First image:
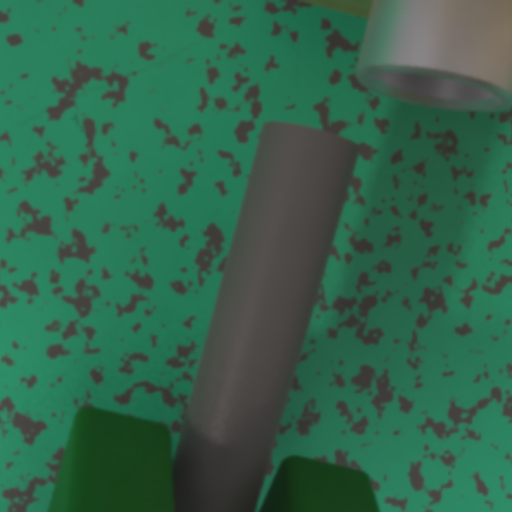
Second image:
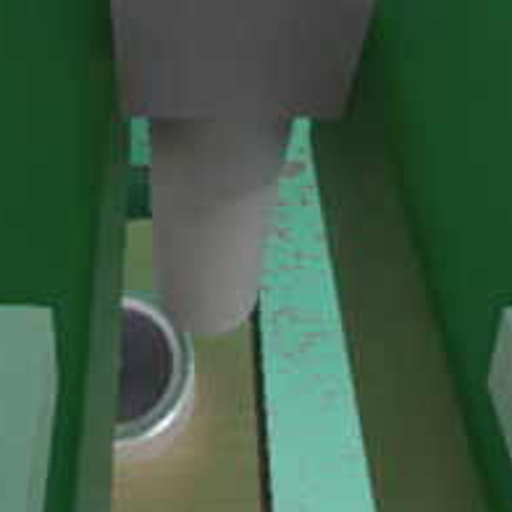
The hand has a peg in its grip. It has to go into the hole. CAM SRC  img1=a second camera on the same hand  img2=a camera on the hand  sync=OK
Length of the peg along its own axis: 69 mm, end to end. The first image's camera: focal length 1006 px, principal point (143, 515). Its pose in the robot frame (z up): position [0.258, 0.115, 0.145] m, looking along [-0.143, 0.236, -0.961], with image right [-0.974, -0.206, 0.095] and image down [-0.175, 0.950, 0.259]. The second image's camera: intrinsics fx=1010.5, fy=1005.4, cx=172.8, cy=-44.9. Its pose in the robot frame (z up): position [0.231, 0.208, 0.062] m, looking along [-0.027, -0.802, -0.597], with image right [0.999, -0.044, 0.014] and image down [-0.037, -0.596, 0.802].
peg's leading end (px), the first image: (311, 136)
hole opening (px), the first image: (433, 92)
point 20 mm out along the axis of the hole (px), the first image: (384, 277)
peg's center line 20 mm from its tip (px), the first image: (263, 308)
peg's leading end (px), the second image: (206, 282)
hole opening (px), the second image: (116, 361)
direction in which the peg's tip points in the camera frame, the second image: [0.00, 0.59, 0.80]
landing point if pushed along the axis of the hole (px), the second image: (207, 300)
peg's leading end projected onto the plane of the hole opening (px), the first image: (325, 78)

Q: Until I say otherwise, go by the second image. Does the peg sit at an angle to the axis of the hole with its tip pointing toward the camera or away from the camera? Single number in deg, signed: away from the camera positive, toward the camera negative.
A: 0.7

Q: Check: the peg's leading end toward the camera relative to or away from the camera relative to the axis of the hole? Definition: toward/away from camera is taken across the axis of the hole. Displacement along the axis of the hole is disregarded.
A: away

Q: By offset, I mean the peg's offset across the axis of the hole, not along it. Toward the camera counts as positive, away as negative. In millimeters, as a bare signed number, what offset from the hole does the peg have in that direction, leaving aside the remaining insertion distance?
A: -4.7

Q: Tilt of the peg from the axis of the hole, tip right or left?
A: left

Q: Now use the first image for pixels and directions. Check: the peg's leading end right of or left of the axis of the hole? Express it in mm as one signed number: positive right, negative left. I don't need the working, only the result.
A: -11.8

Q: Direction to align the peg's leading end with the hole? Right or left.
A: right
